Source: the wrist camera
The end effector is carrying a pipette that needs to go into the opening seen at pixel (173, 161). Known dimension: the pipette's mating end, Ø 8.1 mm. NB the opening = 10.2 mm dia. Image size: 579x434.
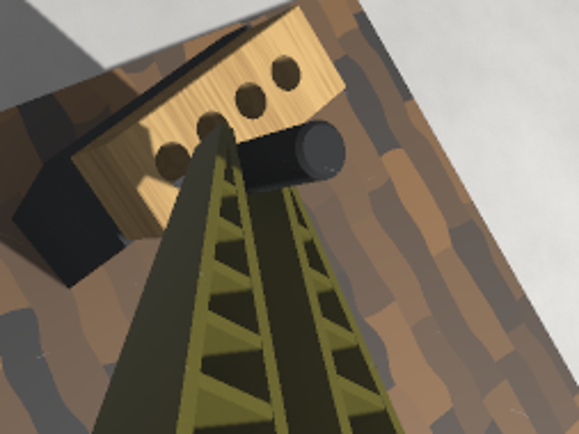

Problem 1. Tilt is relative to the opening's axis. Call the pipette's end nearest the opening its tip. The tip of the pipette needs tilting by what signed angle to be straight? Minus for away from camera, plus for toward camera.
+1.5°

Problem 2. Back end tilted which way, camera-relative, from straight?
Toward the camera.

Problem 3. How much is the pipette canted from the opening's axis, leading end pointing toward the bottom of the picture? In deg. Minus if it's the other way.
1.1

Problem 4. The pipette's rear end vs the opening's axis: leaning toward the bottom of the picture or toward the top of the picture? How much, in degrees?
Up, 1.1 degrees
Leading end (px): [176, 184]
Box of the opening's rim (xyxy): [155, 141, 191, 181]
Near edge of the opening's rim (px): [155, 165]
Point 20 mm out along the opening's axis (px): [213, 151]
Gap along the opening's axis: 0 mm
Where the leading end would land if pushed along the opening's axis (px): [175, 184]
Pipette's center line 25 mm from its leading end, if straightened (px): [227, 174]
